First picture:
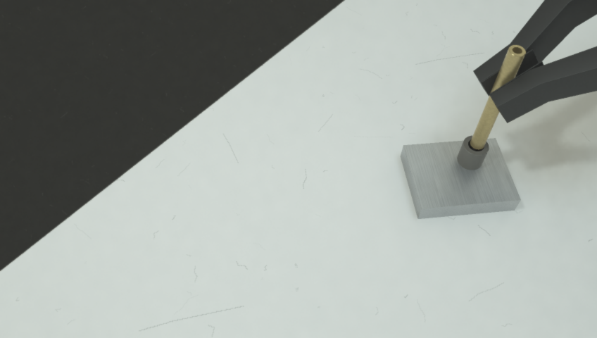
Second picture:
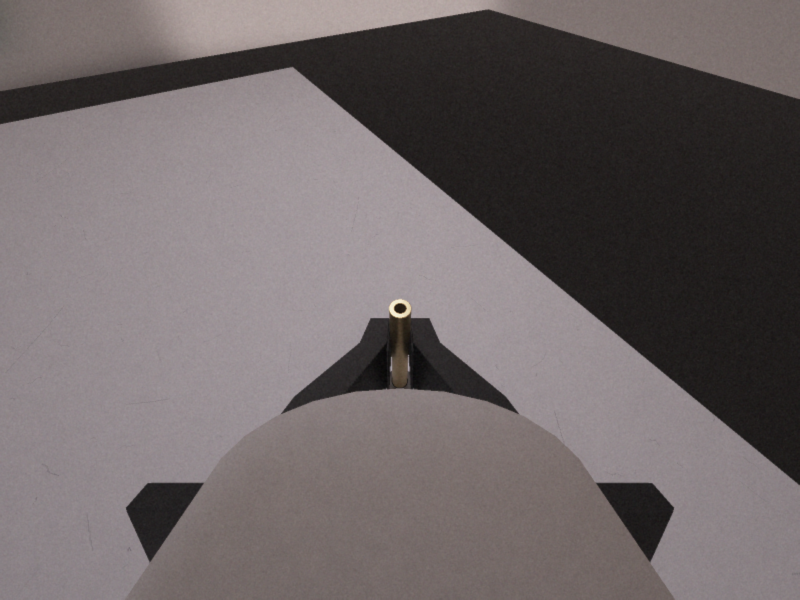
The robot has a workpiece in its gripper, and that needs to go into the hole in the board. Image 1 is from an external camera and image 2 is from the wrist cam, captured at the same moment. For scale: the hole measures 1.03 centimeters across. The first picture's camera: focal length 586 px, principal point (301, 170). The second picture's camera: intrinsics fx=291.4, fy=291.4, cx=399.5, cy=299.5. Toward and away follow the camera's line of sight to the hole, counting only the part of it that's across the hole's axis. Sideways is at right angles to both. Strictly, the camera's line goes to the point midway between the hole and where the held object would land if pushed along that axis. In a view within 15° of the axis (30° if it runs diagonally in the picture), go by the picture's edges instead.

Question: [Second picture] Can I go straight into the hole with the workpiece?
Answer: Yes. It's lined up and straight, so push it straight in.
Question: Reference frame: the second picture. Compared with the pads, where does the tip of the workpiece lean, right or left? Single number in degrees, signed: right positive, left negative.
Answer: 0
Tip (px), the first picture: (477, 143)
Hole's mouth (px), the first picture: (476, 145)
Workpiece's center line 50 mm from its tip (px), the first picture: (501, 88)
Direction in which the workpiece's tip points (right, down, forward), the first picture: [-0.03, 0.59, 0.81]
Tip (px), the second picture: (399, 380)
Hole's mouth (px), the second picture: (399, 380)
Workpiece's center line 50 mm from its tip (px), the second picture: (400, 342)
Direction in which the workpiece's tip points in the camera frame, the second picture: [0.00, 0.59, 0.81]
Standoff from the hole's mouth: 1.1 mm
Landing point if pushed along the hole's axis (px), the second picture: (399, 381)
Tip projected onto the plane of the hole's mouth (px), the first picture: (476, 144)
